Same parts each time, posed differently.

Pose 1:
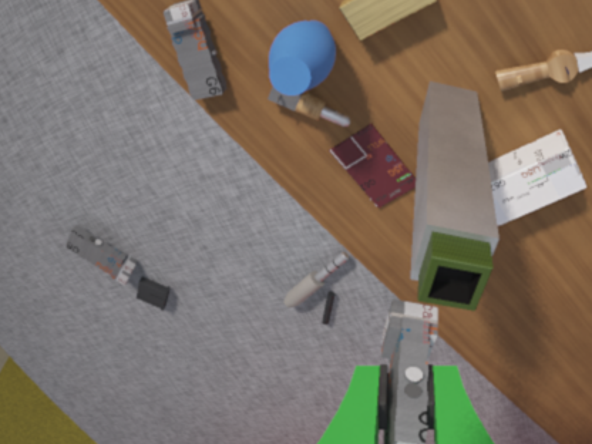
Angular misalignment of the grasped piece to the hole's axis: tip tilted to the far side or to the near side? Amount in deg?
0 deg
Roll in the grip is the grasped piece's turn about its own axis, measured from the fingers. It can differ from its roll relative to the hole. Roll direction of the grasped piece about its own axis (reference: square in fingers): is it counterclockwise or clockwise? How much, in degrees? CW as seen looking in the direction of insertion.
Clockwise, 13 deg
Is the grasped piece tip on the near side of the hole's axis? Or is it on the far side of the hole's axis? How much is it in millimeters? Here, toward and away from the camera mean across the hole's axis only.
Far side, 4 mm
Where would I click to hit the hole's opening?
[454, 285]
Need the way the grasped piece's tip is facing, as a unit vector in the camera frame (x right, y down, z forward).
[0.03, -0.59, 0.81]

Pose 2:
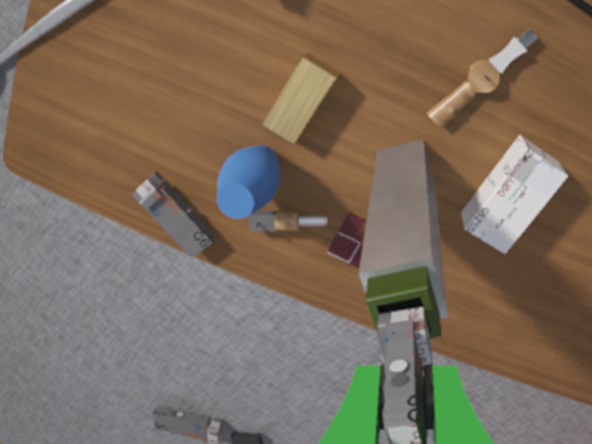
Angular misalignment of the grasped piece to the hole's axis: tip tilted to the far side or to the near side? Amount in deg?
0 deg
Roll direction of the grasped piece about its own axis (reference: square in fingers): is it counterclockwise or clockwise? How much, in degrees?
Counterclockwise, 11 deg
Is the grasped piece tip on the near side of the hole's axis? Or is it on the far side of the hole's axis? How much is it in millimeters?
Far side, 2 mm
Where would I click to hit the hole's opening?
[404, 319]
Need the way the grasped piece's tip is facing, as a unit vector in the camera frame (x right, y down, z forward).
[-0.03, -0.45, 0.90]
